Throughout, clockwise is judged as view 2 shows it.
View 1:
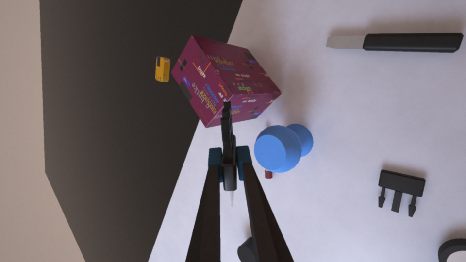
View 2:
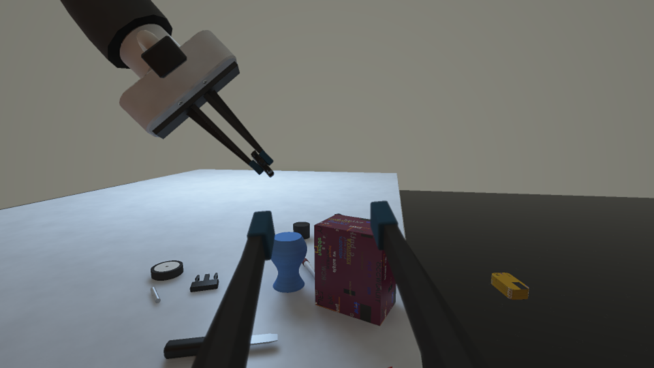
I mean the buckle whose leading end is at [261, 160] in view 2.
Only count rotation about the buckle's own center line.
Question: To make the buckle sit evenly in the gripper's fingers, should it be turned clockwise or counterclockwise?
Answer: counterclockwise
